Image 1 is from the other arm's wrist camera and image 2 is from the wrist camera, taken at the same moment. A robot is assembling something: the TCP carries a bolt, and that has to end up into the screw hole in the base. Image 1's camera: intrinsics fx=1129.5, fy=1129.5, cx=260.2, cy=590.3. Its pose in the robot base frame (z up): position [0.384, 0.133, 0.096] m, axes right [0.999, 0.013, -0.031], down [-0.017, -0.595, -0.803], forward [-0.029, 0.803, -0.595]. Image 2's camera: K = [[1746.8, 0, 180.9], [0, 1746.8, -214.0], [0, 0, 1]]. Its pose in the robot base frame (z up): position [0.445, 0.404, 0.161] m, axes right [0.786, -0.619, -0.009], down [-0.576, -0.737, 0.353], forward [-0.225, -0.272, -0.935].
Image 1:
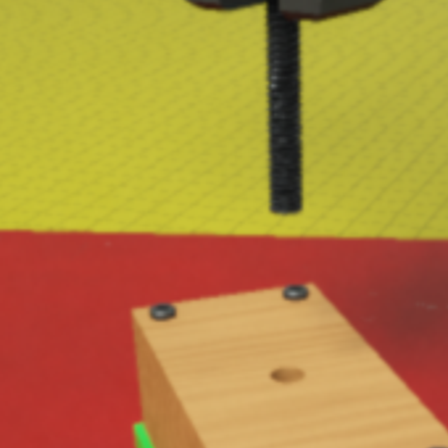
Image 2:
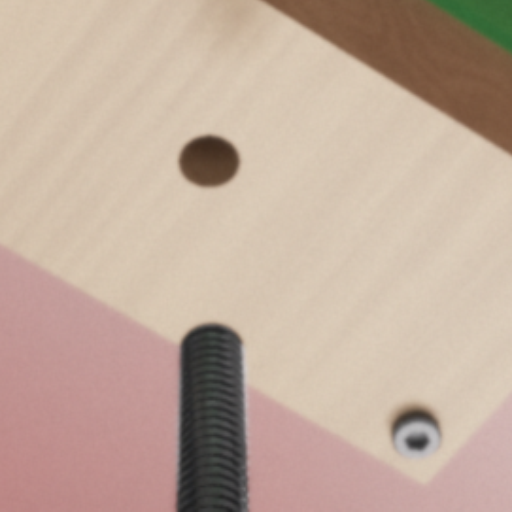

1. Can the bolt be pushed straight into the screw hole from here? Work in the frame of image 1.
Yes. It's lined up and straight, so guide it straight in.
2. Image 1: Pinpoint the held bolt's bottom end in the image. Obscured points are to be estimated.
x=286, y=210
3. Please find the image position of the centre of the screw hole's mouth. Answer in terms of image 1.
x=287, y=375
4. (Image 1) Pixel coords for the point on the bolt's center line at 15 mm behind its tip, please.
x=284, y=115
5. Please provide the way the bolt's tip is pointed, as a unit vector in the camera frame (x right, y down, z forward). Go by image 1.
[0.03, 0.81, 0.58]
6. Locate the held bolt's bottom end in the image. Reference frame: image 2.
x=212, y=348
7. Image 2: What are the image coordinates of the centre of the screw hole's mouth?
x=209, y=161
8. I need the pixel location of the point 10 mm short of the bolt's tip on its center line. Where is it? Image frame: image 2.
x=212, y=425
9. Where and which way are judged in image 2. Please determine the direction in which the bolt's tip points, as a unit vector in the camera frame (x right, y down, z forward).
[0.02, -0.34, 0.94]
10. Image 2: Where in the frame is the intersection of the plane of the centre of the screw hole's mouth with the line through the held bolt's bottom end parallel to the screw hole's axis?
x=209, y=159
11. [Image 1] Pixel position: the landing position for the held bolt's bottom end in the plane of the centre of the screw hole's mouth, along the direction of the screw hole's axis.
x=289, y=374
